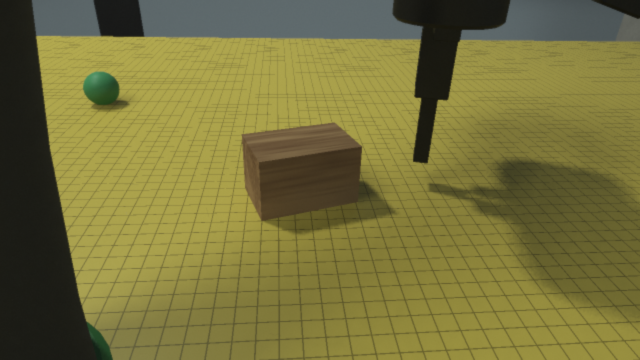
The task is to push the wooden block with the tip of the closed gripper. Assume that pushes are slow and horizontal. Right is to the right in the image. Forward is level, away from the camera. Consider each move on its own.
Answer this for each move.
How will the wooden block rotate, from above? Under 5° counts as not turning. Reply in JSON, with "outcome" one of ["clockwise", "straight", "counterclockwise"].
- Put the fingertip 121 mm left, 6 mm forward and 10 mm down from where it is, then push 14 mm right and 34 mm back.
{"outcome": "counterclockwise"}
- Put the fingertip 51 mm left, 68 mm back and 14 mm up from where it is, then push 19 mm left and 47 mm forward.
{"outcome": "counterclockwise"}
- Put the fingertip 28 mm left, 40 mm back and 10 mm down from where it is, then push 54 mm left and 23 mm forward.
{"outcome": "counterclockwise"}
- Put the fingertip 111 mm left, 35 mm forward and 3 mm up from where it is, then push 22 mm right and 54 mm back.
{"outcome": "counterclockwise"}
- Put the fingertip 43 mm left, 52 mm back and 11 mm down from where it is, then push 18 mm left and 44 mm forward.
{"outcome": "counterclockwise"}
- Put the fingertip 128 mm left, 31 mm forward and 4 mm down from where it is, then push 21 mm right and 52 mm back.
{"outcome": "counterclockwise"}
